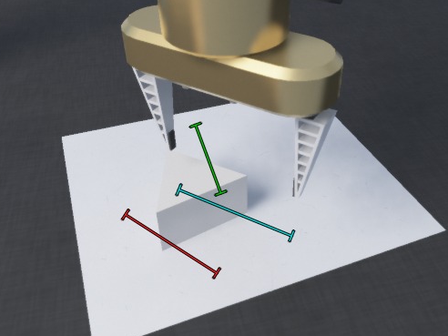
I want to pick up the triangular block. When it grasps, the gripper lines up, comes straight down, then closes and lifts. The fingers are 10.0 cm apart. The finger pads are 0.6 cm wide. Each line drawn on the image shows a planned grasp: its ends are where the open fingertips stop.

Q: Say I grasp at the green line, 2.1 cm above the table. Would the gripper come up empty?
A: Yes.
